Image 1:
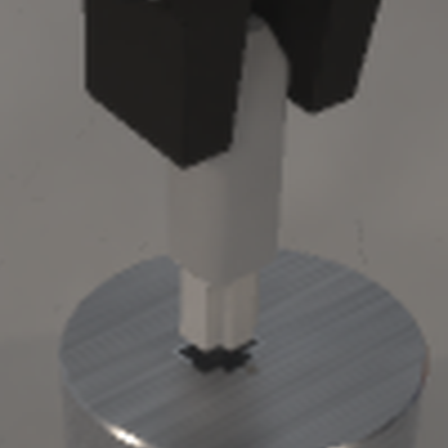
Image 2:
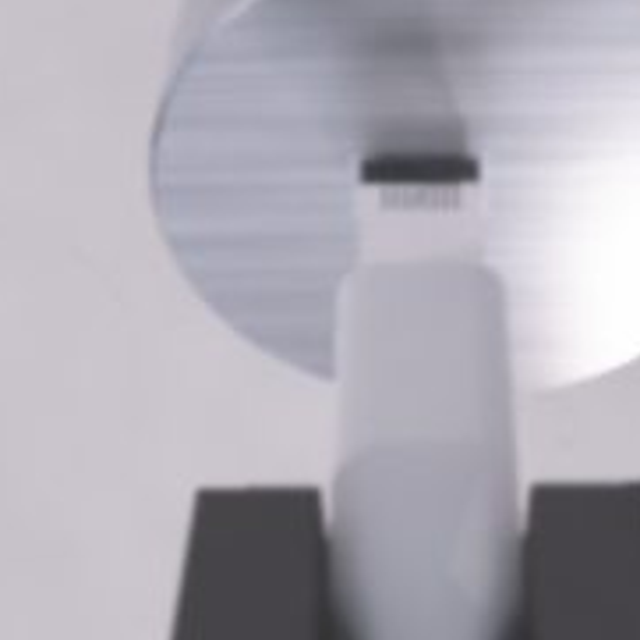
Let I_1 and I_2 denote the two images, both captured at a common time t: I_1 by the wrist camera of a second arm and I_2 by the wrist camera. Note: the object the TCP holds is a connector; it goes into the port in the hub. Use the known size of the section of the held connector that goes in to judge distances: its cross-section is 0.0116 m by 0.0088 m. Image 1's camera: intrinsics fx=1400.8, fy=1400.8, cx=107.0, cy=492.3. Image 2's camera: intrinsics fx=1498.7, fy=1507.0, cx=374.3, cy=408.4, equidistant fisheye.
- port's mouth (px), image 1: (218, 347)
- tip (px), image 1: (219, 331)
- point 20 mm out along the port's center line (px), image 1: (221, 247)
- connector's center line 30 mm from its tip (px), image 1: (224, 173)
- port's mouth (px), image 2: (420, 186)
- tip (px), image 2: (420, 208)
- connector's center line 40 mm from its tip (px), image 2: (425, 538)
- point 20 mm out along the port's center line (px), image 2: (422, 329)
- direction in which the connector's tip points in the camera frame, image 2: [0.01, -0.75, 0.66]
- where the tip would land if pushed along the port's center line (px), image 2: (420, 186)
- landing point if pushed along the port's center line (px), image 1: (218, 347)
